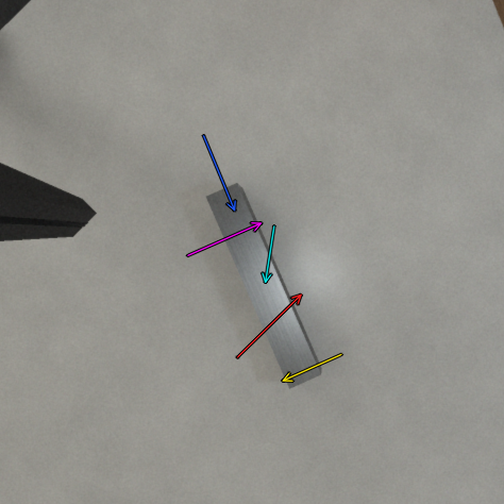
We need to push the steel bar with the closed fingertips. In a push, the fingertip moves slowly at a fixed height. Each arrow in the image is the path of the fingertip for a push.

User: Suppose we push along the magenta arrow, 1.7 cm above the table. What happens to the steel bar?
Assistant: It slides, and turns clockwise by about 25° (seen from above).
